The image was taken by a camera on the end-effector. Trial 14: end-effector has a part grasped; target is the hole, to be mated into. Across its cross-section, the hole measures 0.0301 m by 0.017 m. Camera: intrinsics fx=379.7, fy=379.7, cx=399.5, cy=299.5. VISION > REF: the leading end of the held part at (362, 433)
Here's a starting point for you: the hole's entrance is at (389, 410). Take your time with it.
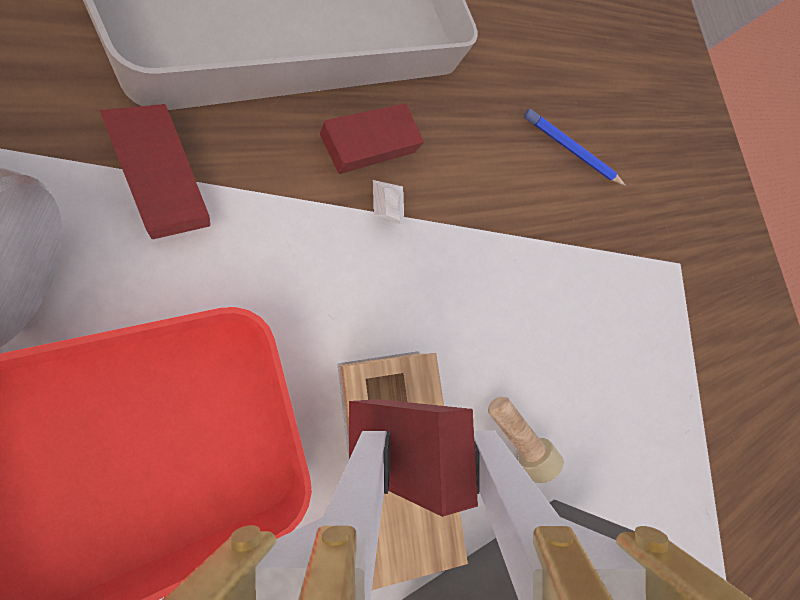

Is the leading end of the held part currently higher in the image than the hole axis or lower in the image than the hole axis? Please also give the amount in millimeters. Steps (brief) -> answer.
Leading end at (362, 433), hole at (389, 410)
Gap along the axis ≈ 14.5 mm
Pushed straight in, it lands at (359, 427)
Its miss has a component of 15.5 px down in the image
Scale that way ≈ 2.41 px/mm
Offset = 15.5 / 2.41 = 6.4 mm
Answer: lower, 6.4 mm
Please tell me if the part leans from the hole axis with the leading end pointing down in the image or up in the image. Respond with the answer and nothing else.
down
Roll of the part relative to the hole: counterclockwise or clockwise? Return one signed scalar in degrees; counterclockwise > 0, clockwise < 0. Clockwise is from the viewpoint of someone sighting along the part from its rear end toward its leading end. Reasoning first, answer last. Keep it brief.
Across its leading end, its midline runs from (362, 401) to (362, 466)
Matched to the hole, that would run from (358, 402) to (366, 465)
So it's rolled about 8° clockwise
Answer: -8
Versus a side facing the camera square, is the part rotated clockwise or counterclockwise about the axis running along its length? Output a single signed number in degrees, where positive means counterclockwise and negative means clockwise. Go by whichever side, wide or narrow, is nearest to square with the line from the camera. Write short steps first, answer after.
Across its leading end, its midline runs from (362, 401) to (362, 466)
Square to the camera, that would run from (371, 402) to (353, 466)
So it's rolled about 18° counterclockwise
Answer: 18
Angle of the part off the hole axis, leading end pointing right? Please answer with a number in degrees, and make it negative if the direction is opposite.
-22
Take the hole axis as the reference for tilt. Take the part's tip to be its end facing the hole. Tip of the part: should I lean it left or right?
Right.
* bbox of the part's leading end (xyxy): [349, 401, 375, 469]
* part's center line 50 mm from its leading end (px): (445, 456)
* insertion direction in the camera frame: [-0.20, 0.15, 0.97]
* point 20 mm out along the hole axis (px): (398, 417)
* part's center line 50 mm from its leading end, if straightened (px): (381, 471)
